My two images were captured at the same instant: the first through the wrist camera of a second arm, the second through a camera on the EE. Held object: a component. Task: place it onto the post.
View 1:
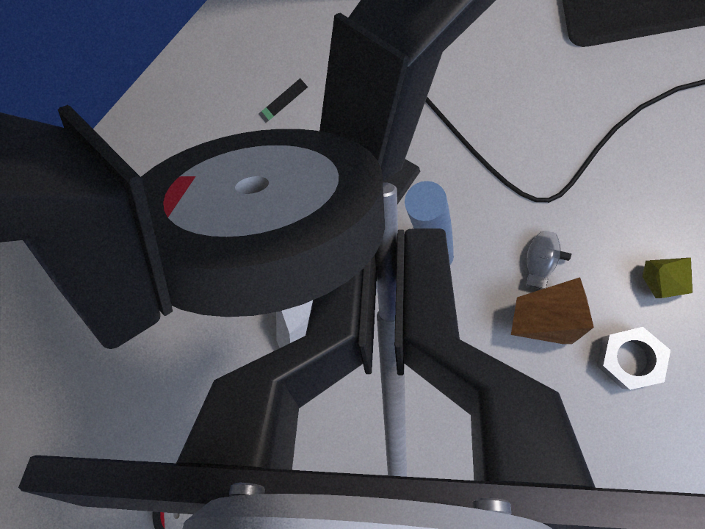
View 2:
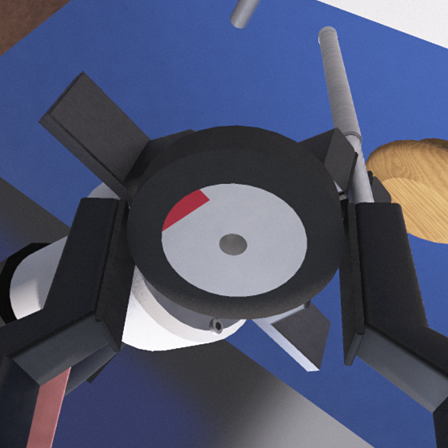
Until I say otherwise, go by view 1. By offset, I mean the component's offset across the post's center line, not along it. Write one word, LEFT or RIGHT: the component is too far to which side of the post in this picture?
LEFT
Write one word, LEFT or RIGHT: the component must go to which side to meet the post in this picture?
RIGHT
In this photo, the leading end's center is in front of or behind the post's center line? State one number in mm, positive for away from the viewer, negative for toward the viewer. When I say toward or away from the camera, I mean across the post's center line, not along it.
-15.2
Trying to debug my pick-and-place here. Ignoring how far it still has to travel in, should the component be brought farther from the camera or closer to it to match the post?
Farther
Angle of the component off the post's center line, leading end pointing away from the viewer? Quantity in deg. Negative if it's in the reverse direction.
0.0
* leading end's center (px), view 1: (263, 232)
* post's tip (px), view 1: (383, 188)
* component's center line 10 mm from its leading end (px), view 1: (252, 185)
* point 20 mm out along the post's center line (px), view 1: (379, 95)
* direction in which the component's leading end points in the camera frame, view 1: [0.08, 0.78, 0.63]
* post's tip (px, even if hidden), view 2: (366, 226)
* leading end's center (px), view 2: (236, 215)
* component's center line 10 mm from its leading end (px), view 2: (233, 244)
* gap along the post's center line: 3.0 mm
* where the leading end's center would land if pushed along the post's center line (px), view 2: (236, 208)
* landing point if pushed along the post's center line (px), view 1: (266, 245)
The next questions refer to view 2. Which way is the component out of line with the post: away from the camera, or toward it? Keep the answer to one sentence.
It is out of line toward the camera.
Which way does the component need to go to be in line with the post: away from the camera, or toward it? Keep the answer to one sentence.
It needs to go away from the camera.
